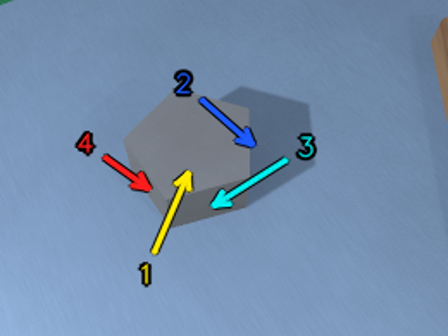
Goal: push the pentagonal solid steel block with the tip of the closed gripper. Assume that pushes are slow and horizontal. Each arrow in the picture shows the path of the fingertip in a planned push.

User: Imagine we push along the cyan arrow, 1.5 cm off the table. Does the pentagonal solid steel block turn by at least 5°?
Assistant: Yes

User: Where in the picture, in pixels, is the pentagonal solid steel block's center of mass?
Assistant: (193, 157)

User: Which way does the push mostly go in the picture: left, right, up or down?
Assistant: left

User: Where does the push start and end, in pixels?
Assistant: From (285, 160) to (214, 205)
